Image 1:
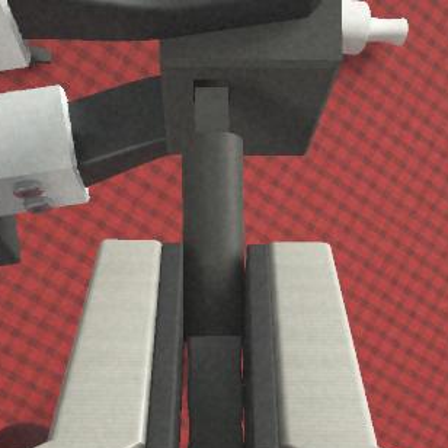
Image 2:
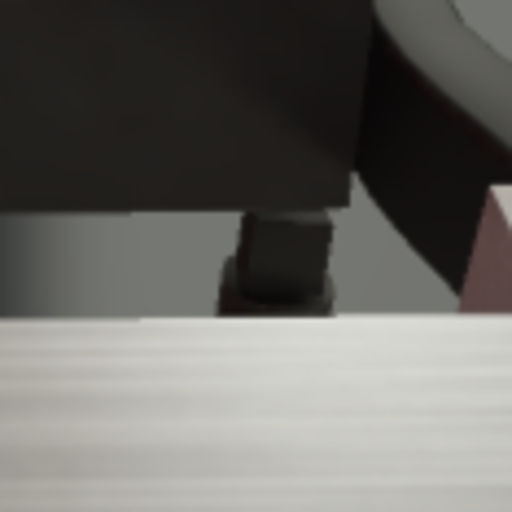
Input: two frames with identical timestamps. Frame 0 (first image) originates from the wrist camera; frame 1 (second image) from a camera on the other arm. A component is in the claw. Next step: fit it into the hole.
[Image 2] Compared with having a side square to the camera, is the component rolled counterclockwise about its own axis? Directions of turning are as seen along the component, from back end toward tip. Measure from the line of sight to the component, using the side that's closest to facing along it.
no
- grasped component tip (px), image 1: (211, 96)
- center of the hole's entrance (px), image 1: (212, 91)
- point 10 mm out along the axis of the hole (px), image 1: (211, 166)
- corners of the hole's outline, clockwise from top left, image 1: (193, 78), (231, 79), (229, 102), (193, 102)
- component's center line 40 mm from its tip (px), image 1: (215, 429)
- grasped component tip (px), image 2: (289, 207)
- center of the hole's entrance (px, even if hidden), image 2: (225, 168)
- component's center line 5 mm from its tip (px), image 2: (279, 267)
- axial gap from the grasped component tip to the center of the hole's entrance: 3.1 mm
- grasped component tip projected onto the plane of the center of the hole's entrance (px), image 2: (293, 169)
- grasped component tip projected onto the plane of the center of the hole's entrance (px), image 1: (211, 72)

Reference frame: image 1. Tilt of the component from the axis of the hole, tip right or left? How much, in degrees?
left, 1°

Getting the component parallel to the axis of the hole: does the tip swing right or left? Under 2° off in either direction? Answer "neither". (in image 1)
neither
